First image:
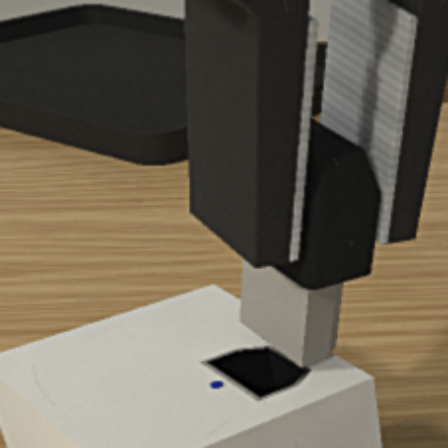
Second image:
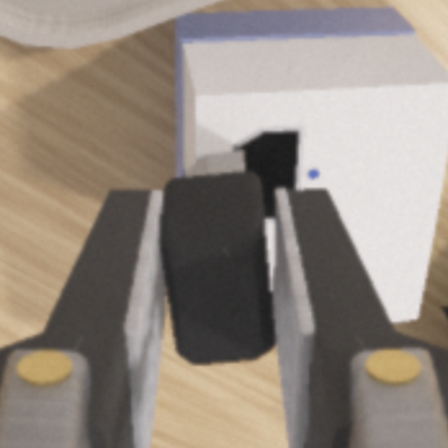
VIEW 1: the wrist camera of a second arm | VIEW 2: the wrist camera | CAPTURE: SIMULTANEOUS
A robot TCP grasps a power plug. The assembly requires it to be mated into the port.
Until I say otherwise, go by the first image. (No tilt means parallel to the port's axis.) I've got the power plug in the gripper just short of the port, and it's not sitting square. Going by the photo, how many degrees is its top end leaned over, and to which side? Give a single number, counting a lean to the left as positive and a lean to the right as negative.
-12°
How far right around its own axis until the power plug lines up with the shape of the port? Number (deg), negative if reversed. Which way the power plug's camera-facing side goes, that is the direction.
-6
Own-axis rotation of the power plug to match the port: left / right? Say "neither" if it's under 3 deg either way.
left
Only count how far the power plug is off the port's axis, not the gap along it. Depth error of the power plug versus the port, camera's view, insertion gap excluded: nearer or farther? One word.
farther
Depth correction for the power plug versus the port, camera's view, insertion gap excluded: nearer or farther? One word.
nearer
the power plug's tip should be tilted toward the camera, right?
yes
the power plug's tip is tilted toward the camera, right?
no
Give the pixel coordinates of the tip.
(292, 338)
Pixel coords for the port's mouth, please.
(260, 369)
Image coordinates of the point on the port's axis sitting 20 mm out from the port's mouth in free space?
(239, 256)
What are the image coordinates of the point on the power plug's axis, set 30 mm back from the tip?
(307, 174)
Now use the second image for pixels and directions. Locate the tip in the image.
(218, 199)
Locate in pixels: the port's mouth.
(267, 176)
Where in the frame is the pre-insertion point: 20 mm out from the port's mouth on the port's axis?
(291, 248)
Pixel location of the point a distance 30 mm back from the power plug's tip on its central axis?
(218, 288)
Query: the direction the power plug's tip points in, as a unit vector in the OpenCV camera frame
[0.00, -0.25, 0.97]
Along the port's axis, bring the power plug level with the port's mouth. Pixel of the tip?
(217, 193)
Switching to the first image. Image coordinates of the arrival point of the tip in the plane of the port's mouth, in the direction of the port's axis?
(294, 347)
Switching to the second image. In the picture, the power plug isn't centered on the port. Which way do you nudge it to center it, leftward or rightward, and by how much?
Rightward, 8.7 mm
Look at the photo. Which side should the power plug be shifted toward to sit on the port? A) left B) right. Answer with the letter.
B
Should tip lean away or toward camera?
toward
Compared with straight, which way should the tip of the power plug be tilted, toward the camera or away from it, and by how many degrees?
Toward the camera, 13°
